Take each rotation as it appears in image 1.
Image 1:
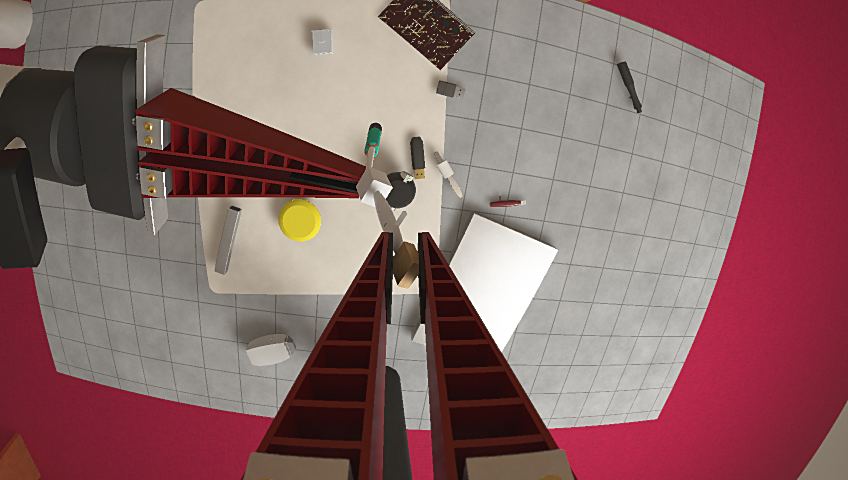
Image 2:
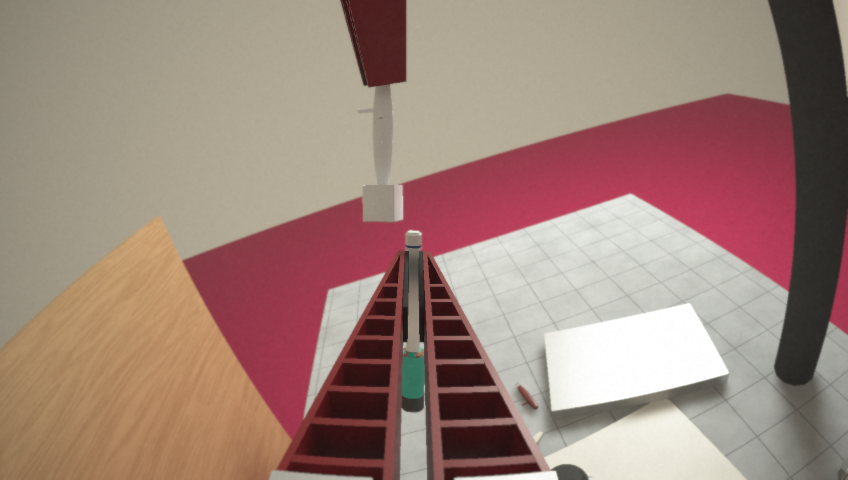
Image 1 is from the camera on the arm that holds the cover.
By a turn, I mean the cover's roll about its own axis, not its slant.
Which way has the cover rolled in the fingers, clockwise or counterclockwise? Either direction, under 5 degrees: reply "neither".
clockwise
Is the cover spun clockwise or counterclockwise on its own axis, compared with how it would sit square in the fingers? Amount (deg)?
32.1 degrees clockwise
